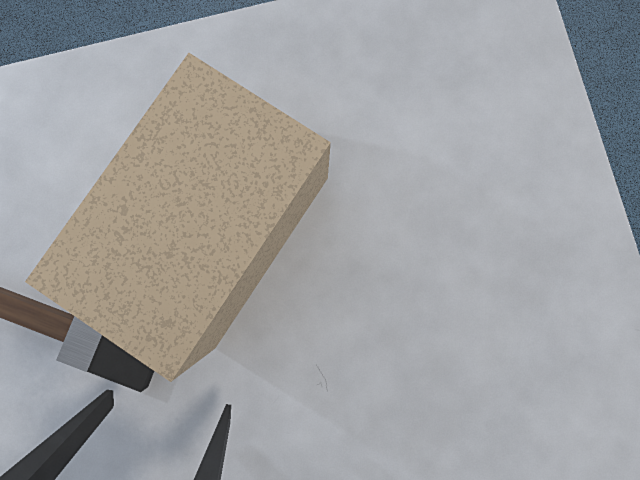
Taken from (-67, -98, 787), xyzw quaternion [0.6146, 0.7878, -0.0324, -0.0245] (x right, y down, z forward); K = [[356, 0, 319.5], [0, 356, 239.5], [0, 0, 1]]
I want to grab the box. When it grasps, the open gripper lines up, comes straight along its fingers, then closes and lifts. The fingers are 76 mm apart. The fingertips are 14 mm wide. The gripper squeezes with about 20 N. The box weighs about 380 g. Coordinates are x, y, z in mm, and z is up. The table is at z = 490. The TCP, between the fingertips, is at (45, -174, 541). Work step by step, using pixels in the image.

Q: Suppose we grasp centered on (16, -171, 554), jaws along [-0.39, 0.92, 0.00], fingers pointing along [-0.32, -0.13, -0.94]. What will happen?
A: Open fingertips: (118, 377) and (236, 359)
Their height above the table: 64 mm
Way in: clear.
The fingers overlap it by 22 mm from their tips.
They meet a corner or a slope.
That's too steep for friction to hold.
Answer: It slips out as the fingers close.
